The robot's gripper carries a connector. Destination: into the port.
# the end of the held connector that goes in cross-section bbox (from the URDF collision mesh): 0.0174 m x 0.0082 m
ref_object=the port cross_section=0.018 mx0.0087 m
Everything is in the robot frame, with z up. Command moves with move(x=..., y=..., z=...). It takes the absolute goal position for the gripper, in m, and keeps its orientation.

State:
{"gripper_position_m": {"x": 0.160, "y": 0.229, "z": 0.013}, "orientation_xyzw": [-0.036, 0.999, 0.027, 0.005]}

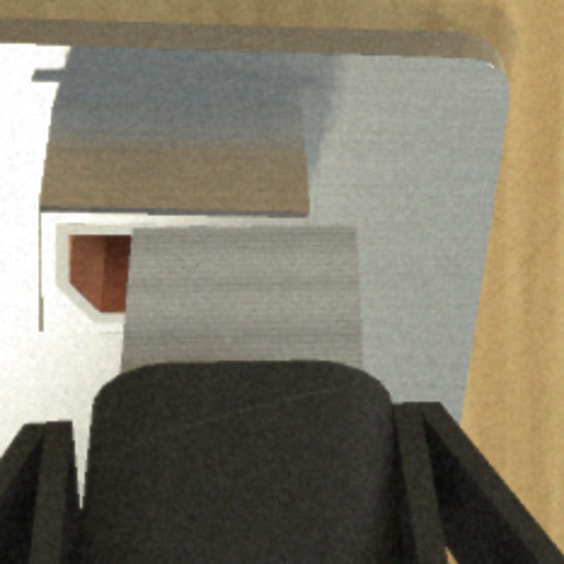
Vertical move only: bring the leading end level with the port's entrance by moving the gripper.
move(x=0.160, y=0.229, z=0.003)
